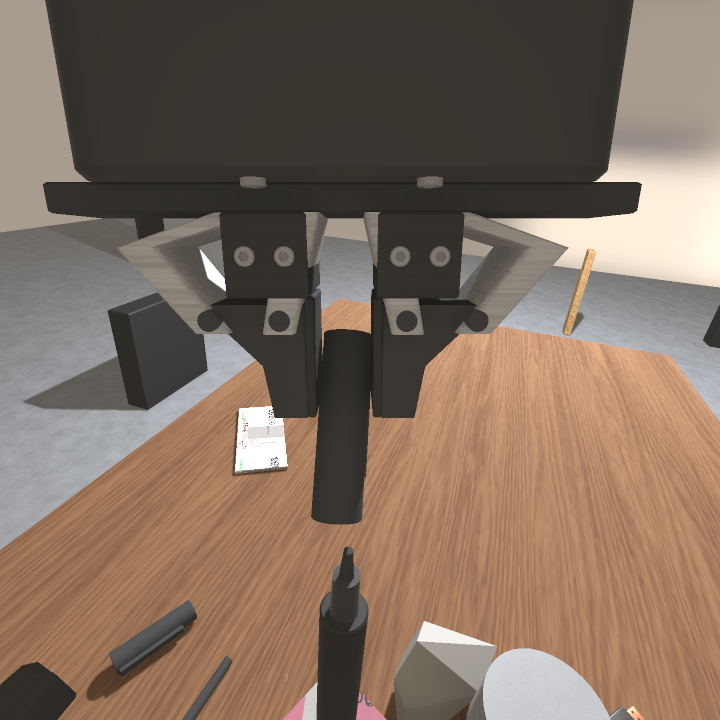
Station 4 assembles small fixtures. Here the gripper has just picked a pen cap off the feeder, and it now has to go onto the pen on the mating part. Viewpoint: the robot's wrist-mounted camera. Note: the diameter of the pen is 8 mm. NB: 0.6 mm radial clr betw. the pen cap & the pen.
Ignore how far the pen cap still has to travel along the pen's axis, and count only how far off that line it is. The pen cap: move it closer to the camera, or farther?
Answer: Closer
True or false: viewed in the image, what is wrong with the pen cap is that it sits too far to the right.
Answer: False
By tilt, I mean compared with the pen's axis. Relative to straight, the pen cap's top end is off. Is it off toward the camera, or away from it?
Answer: away
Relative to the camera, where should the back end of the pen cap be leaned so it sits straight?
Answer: Toward the camera
